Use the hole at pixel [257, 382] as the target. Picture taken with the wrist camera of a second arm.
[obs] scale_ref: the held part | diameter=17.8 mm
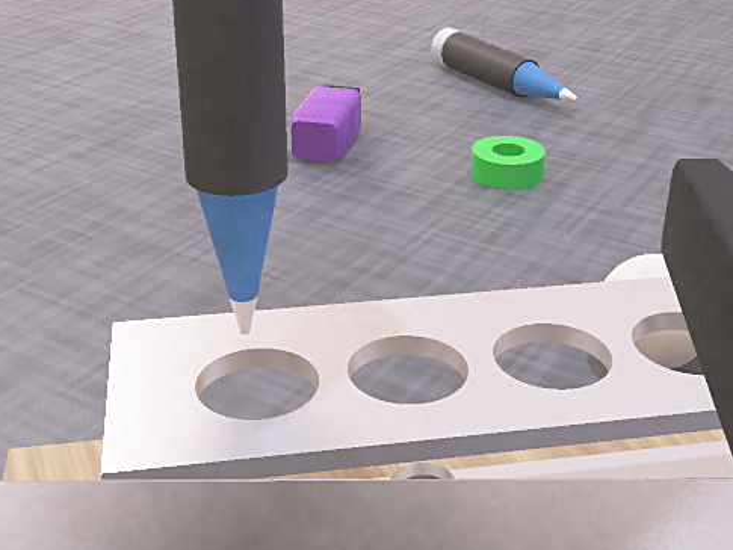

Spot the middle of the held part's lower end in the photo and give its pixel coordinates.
(245,332)

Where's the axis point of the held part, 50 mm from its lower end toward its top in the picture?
(232,79)

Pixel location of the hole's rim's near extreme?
(259,419)

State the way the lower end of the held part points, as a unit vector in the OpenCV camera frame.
[-0.01, 0.91, 0.42]

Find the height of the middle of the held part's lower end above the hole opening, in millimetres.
1.9 mm

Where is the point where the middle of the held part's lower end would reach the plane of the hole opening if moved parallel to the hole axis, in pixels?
(245,341)

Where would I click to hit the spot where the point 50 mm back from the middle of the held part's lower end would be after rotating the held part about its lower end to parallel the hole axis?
(232,78)

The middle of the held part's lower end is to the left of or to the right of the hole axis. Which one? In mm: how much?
Left, 1.8 mm

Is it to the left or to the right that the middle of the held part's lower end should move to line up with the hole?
Right

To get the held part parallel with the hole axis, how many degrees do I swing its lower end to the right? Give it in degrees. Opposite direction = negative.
-0.1

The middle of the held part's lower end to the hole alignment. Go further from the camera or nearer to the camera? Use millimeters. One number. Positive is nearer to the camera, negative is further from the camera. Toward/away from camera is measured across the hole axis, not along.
13.6

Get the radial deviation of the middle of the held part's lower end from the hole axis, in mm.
13.8 mm
